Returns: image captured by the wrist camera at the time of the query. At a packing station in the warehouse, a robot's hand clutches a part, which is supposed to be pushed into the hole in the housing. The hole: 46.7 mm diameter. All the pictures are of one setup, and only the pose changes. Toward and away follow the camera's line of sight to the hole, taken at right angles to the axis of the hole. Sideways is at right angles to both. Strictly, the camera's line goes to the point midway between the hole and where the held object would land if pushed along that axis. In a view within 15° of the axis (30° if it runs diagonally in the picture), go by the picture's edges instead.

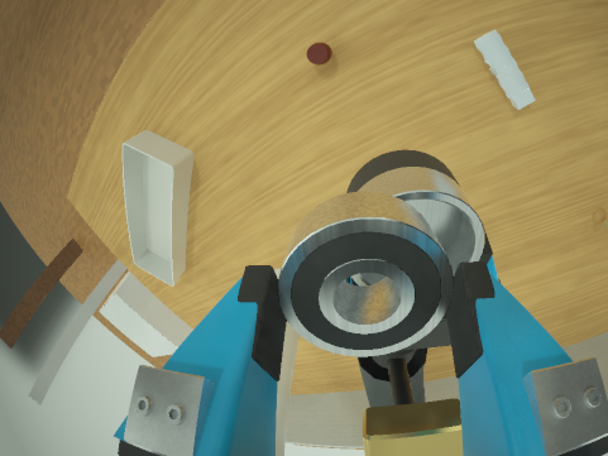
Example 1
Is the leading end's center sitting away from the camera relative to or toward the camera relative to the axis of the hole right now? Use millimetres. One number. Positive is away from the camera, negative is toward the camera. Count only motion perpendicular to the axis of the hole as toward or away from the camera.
-13
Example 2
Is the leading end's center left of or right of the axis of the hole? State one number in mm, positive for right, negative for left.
-18
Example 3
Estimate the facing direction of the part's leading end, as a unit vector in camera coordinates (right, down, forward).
[-0.07, -0.51, 0.86]

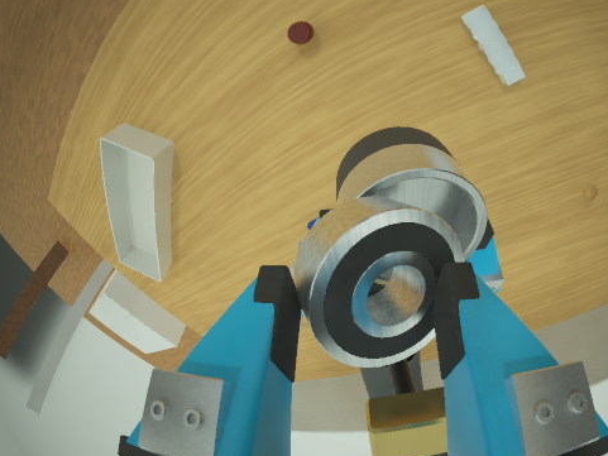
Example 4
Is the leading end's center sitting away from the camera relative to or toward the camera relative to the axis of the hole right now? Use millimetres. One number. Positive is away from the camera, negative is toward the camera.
-4
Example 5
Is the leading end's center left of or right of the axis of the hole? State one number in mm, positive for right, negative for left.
-18
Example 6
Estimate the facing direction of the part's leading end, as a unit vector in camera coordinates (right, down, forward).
[-0.42, -0.32, 0.85]

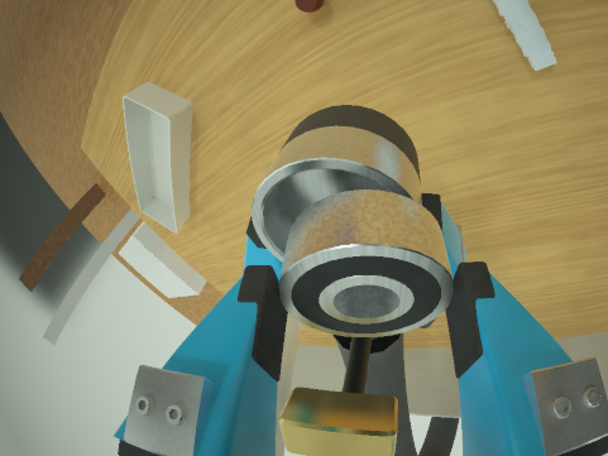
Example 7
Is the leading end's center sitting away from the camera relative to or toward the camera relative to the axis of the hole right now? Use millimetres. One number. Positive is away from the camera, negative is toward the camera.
0
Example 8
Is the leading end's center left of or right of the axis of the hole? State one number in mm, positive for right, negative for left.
+10
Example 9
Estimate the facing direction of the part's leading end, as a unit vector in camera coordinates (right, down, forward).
[-0.02, -0.77, 0.64]

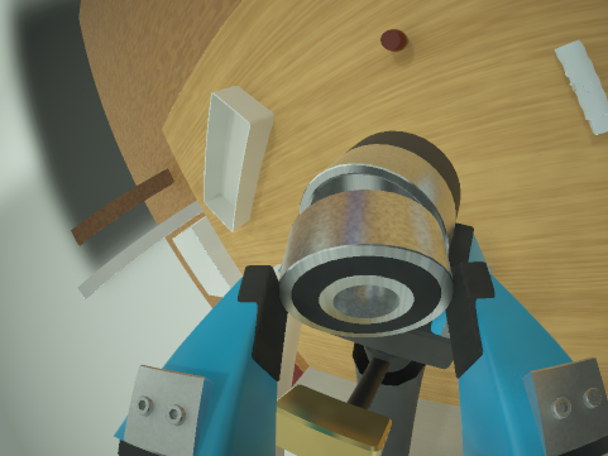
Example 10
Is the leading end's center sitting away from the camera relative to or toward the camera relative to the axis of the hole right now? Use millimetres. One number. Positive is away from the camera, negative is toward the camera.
-5
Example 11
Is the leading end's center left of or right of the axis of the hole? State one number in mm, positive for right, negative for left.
+1
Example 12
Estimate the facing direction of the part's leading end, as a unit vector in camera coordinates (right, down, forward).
[-0.02, -0.77, 0.64]

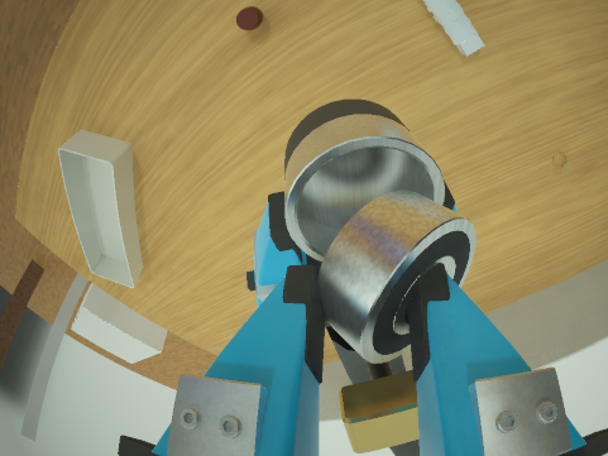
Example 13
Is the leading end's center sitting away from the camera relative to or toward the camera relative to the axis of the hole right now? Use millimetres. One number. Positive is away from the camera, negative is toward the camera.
+4
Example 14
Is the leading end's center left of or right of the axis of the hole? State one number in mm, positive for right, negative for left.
-2
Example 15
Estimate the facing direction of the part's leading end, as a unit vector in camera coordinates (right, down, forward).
[-0.66, -0.48, 0.58]

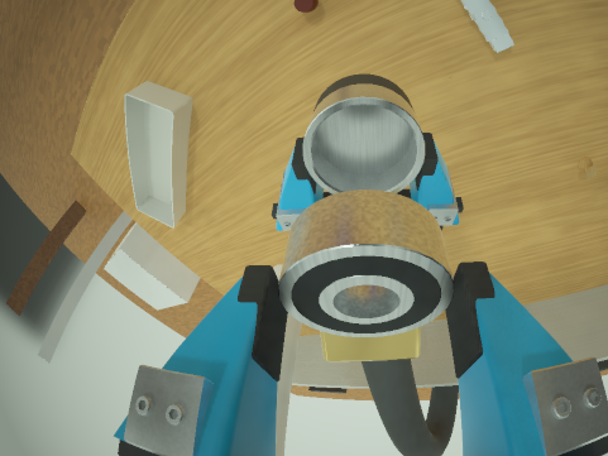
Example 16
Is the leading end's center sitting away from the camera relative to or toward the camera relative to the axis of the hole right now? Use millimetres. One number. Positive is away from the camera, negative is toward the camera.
0
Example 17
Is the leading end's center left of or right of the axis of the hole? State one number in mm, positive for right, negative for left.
0
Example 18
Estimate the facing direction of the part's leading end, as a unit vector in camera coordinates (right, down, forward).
[-0.02, -0.77, 0.64]

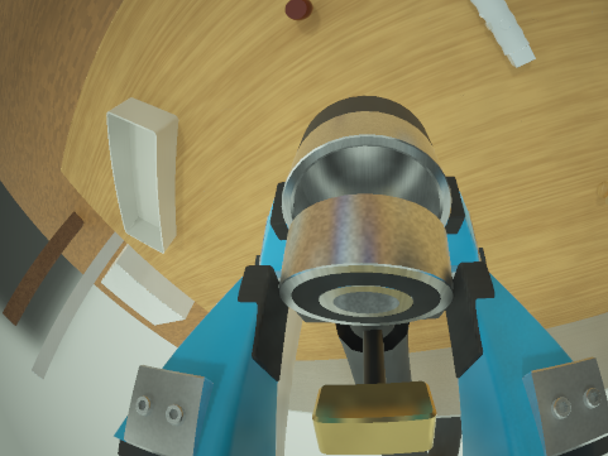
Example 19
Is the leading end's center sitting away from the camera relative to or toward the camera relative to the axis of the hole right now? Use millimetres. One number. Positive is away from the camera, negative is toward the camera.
+2
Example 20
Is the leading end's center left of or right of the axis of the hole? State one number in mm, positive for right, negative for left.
0
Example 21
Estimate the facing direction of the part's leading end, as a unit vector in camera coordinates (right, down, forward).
[0.02, -0.87, 0.49]

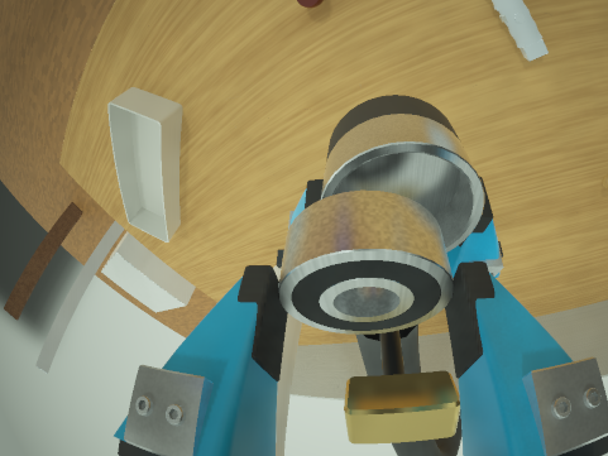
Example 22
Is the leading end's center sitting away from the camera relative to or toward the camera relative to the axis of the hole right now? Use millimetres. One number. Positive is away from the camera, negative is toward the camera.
0
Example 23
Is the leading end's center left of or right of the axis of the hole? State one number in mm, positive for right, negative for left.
-13
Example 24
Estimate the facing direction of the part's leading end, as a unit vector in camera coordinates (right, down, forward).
[-0.04, -0.80, 0.60]
